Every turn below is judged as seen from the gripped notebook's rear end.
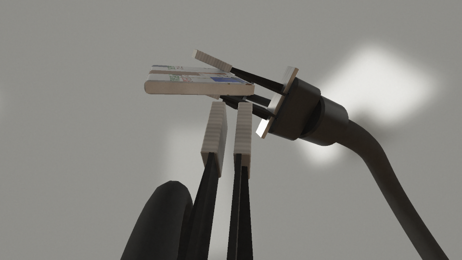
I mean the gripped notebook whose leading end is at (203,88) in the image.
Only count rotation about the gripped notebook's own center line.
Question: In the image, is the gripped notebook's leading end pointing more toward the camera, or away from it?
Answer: toward
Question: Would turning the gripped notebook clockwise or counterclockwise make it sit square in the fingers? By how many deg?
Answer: 19 deg counterclockwise
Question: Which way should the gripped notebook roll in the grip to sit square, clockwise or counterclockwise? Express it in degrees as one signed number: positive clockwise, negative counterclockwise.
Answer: -19
